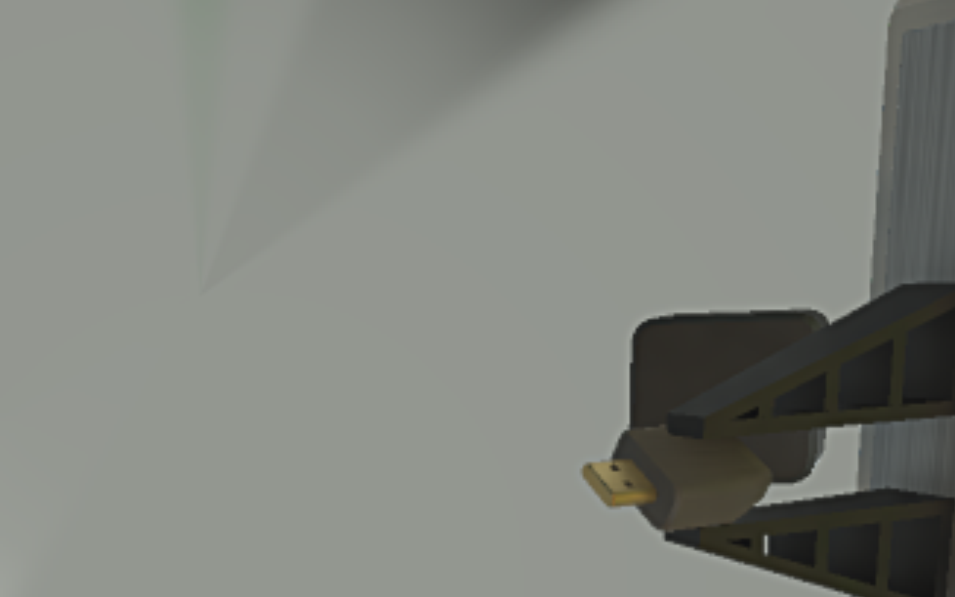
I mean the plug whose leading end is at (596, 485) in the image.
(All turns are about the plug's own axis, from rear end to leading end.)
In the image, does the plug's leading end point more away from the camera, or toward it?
Toward
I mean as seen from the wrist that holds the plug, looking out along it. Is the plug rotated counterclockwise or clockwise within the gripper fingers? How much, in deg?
30° counterclockwise
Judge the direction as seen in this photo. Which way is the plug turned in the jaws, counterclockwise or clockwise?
Clockwise
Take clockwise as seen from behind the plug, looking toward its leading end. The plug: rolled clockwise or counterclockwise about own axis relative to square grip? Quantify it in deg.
30° counterclockwise
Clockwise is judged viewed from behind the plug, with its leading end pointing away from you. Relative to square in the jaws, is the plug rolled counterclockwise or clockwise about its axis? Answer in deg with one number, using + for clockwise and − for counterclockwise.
-30
